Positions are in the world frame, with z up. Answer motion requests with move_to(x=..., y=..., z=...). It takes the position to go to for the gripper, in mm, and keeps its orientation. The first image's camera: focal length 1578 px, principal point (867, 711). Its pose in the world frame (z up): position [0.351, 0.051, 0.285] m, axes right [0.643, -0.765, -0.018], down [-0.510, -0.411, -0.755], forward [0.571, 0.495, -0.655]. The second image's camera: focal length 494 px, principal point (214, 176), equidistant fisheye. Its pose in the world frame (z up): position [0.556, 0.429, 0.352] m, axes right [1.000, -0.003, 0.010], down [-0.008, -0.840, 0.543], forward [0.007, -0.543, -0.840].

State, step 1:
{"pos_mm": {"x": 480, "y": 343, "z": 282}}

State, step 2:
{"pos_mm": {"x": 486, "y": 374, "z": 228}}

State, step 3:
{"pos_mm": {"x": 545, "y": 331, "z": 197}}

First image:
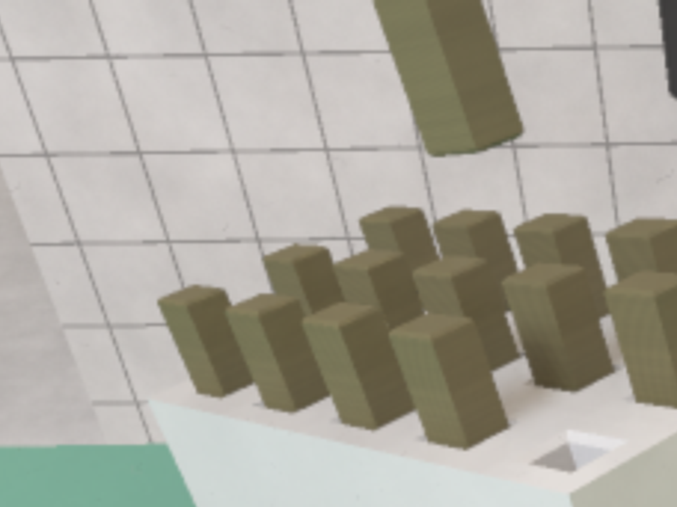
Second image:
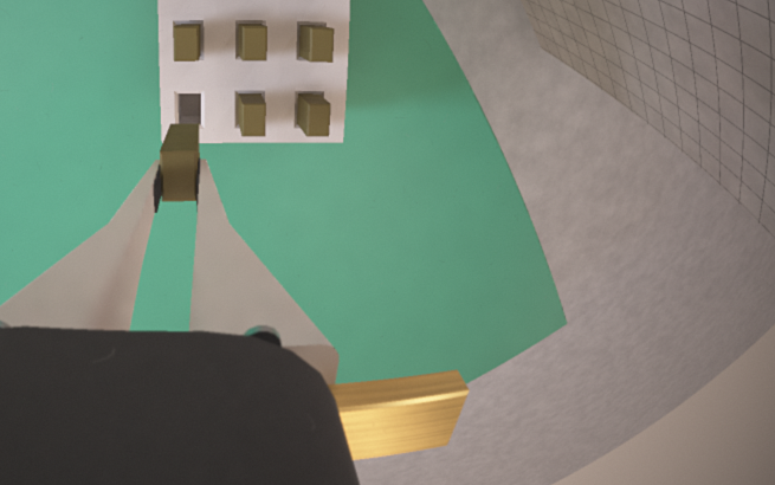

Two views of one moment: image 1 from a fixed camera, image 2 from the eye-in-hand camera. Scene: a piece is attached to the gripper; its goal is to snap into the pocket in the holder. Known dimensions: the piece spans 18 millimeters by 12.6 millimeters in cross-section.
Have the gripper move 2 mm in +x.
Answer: move_to(x=547, y=331, z=197)

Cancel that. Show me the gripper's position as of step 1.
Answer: {"x": 480, "y": 343, "z": 282}

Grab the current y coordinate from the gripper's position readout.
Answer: 331 mm
